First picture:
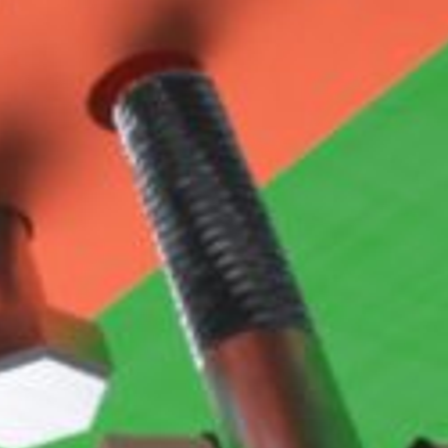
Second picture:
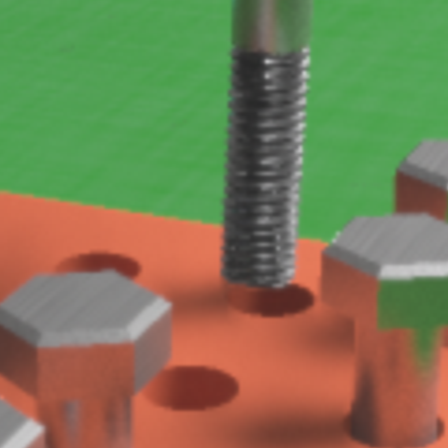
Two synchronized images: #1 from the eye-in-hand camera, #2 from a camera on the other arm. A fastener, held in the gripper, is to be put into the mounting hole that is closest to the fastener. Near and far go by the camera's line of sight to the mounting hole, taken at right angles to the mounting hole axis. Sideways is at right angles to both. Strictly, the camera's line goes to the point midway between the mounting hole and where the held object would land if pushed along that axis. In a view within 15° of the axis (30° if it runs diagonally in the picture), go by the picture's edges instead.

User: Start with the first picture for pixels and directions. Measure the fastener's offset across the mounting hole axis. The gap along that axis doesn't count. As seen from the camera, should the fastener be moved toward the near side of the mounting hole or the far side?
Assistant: far
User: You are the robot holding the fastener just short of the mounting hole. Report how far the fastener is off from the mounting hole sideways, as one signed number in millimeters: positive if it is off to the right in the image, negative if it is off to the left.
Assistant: +1.0 mm
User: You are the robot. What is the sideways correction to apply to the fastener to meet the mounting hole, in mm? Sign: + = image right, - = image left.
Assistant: -1.0 mm
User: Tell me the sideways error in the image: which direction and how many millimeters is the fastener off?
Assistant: Right, 1.0 mm
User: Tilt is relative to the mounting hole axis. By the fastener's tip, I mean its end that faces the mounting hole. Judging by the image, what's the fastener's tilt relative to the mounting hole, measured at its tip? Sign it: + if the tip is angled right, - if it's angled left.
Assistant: 2°
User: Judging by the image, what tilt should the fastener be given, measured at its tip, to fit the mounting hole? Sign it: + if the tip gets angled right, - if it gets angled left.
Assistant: -2°
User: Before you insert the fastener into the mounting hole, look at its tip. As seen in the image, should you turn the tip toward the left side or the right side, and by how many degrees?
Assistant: The left side, 2 degrees
